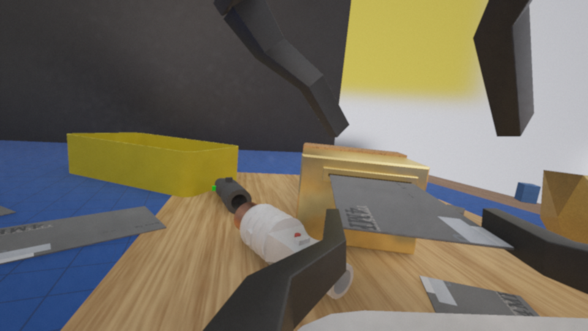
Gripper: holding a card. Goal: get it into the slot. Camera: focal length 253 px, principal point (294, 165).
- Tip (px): (371, 179)
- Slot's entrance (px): (369, 179)
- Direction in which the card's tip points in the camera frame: [0.10, -0.16, 0.98]
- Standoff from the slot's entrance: 0.4 cm
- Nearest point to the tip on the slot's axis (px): (370, 180)
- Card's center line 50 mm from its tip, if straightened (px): (393, 203)
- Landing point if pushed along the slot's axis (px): (369, 178)
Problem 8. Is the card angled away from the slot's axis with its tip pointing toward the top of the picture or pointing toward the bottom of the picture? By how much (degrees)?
0 deg
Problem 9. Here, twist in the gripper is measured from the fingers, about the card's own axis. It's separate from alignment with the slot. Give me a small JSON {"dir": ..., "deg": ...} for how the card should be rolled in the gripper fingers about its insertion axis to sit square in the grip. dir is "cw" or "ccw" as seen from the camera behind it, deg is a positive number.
{"dir": "ccw", "deg": 7}
